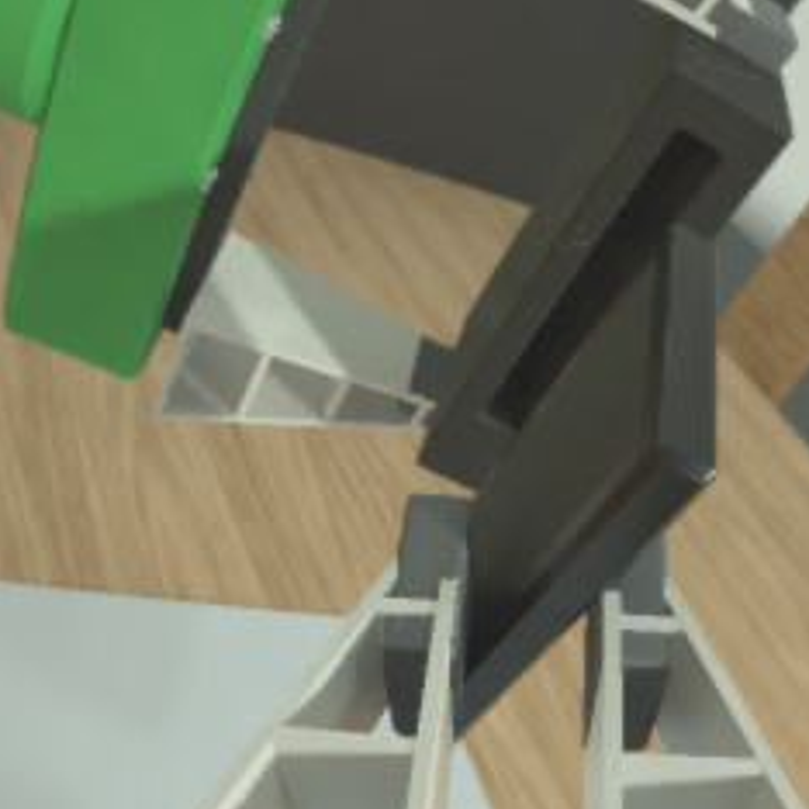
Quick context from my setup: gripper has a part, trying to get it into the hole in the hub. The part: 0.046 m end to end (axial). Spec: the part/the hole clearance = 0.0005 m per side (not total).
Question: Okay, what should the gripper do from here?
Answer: It's lined up and straight, so push it straight in.

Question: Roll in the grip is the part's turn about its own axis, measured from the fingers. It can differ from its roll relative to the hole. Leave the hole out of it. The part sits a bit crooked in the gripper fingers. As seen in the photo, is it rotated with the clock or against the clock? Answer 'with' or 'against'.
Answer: with

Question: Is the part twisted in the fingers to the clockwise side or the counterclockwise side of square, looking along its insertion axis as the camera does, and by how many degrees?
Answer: the clockwise side, 25 degrees

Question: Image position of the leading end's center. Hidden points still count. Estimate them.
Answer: (569, 397)

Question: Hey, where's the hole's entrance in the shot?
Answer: (588, 297)

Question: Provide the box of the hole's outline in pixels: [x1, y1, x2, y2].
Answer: [479, 127, 723, 435]

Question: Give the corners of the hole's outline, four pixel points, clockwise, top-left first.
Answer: (677, 127), (723, 155), (518, 435), (479, 416)

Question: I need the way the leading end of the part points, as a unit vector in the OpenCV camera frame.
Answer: [0.13, -0.73, 0.67]

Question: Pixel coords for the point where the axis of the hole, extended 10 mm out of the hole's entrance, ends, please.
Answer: (582, 330)

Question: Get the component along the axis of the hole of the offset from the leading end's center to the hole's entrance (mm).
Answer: 27.9 mm

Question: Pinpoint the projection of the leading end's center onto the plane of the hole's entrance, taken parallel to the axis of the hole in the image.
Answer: (588, 297)

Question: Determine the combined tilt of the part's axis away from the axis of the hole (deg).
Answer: 0°
